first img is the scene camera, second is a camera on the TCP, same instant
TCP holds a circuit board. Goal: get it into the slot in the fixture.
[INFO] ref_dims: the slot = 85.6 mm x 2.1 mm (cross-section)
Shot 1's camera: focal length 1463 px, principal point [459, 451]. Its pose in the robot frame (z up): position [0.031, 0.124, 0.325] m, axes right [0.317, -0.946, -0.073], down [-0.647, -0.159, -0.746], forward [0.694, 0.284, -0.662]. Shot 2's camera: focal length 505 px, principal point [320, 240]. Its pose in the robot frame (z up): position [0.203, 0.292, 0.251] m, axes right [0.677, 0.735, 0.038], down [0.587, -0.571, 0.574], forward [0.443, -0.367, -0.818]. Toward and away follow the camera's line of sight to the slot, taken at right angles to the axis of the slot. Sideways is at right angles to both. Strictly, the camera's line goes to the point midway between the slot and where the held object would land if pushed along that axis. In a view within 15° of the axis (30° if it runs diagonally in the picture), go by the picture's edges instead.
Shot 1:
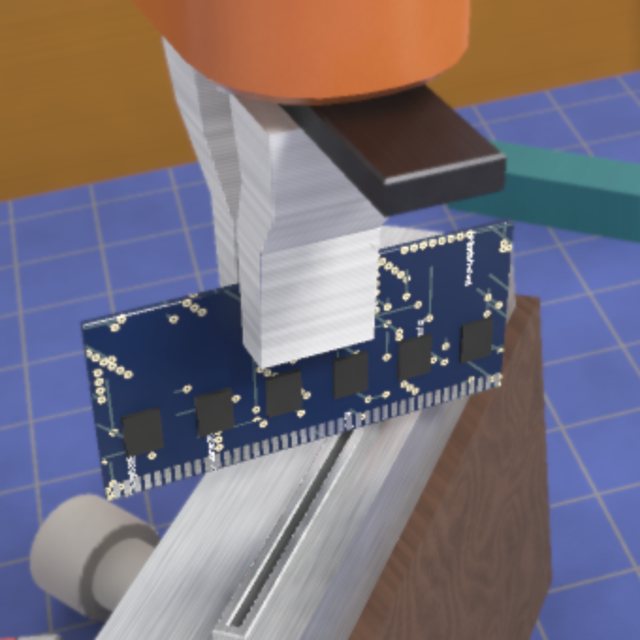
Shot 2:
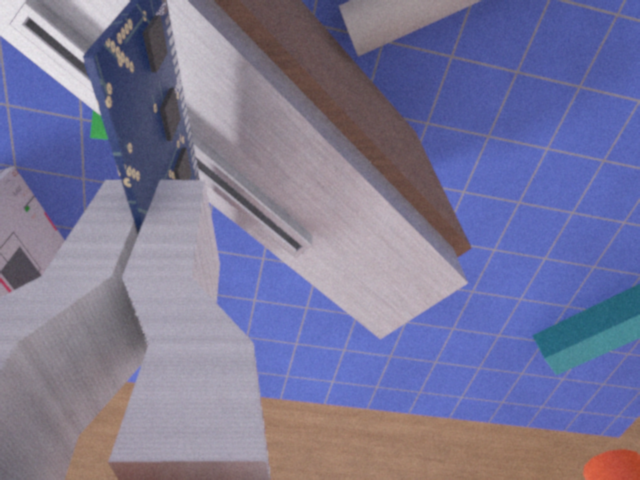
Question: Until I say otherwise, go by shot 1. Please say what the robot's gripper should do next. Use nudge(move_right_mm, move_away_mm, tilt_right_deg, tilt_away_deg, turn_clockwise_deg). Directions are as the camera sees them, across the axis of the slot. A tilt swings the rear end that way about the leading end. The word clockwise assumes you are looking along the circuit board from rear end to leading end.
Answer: nudge(1.0, -3.6, -7, -1, -43)
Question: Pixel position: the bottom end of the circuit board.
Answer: [313, 438]
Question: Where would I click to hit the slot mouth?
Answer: [324, 469]
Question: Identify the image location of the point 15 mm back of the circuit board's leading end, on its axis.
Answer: [312, 378]
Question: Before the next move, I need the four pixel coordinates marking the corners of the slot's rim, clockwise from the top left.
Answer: [391, 345], [400, 347], [243, 619], [232, 617]
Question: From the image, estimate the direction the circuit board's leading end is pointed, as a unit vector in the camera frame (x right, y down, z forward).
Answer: [-0.05, 0.77, 0.64]
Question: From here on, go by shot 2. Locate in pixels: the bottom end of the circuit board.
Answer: [193, 160]
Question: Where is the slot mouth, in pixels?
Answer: [182, 151]
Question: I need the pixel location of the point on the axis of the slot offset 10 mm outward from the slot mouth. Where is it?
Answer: [174, 169]
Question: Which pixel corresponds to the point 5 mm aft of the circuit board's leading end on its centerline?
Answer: [189, 172]
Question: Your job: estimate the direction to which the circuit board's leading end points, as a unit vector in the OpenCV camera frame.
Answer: [-0.01, -0.67, 0.74]
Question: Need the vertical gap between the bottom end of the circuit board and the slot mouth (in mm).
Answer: 5.3 mm
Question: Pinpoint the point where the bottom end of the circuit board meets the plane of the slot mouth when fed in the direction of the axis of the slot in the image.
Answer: [197, 151]
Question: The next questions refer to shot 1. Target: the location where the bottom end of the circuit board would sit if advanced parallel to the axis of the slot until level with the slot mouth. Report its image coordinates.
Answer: [317, 458]
